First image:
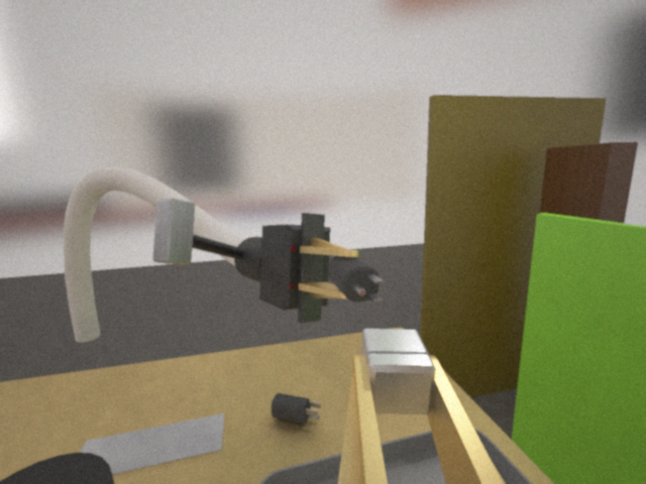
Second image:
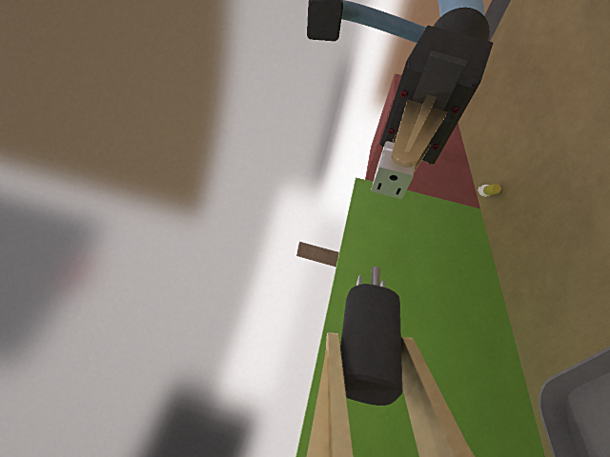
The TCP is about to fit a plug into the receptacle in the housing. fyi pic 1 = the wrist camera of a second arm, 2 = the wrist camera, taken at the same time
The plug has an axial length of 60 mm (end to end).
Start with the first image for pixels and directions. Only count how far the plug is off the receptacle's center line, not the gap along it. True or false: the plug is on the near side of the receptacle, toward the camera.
False
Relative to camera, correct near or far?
Near
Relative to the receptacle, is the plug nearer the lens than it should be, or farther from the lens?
Farther
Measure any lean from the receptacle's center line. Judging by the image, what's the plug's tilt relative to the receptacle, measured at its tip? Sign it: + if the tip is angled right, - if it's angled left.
16°
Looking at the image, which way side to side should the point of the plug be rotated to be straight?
Left
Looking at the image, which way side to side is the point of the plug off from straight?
Right
